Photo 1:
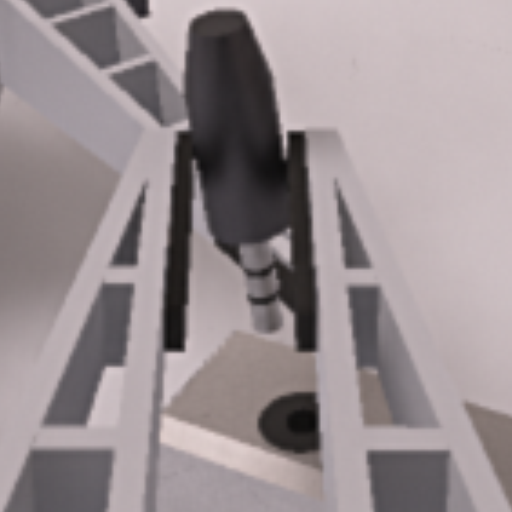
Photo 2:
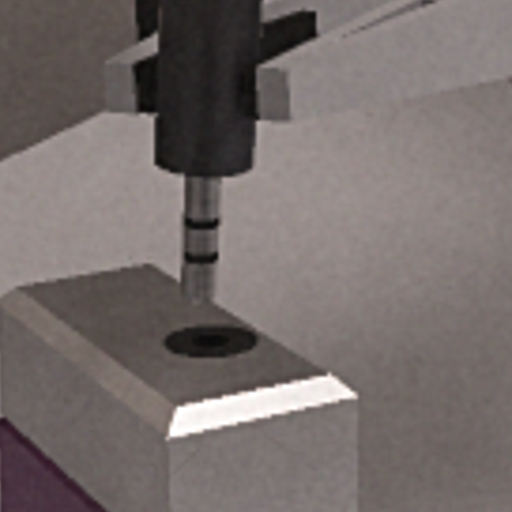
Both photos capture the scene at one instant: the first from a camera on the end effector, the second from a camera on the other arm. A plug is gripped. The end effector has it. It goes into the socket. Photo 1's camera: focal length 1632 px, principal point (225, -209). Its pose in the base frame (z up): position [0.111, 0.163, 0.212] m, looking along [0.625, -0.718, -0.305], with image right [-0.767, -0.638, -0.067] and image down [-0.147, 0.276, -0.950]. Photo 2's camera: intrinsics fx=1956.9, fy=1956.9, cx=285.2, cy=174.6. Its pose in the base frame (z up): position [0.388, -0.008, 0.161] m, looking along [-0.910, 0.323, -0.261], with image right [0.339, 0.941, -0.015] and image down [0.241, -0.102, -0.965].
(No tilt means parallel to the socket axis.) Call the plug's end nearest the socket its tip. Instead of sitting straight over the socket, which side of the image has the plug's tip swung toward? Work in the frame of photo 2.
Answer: Left

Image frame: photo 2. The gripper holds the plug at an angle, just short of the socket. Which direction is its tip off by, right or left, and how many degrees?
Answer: Left, 4 degrees

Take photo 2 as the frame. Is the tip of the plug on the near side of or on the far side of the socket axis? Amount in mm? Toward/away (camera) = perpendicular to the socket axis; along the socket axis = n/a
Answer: 7.5 mm to the near side

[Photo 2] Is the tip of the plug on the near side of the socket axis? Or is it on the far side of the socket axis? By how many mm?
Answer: 7.5 mm to the near side

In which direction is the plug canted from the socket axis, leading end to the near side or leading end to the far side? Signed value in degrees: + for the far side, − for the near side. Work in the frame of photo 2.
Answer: +3

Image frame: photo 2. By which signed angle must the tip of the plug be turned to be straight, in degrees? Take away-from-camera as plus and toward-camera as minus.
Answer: -3°
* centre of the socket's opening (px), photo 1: (302, 422)
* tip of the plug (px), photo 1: (268, 327)
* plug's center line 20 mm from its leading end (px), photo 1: (242, 171)
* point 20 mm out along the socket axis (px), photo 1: (292, 263)
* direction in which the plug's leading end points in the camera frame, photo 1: [0.15, 0.94, 0.30]
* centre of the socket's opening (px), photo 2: (210, 341)
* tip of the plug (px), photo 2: (198, 298)
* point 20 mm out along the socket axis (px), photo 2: (206, 153)
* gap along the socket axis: 7.3 mm
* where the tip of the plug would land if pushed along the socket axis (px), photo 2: (200, 367)
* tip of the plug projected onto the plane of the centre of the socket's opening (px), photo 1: (272, 382)

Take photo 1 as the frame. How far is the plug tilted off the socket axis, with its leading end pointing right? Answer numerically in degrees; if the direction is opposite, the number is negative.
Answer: +5

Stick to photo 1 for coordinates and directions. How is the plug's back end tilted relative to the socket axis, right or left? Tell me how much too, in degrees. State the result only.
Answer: 5 degrees left

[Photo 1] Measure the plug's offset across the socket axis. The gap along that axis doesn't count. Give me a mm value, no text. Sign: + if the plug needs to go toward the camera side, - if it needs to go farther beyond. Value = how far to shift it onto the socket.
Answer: 6.9

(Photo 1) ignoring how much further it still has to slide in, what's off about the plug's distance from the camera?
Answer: it's too far
